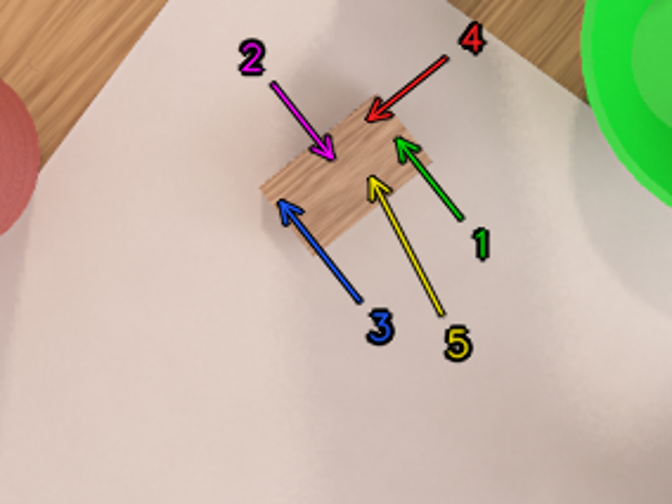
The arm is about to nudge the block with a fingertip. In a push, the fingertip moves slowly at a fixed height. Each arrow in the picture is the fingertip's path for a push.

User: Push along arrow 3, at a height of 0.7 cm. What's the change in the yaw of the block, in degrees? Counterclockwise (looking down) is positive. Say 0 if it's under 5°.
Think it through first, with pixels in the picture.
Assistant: The push goes from (359, 300) to (281, 202).
In the picture, it goes mostly up.
The center of mass is at (344, 173).
The push's line passes left of the center of mass.
Pushing up, left of the center of mass, turns it clockwise.
Answer: -44
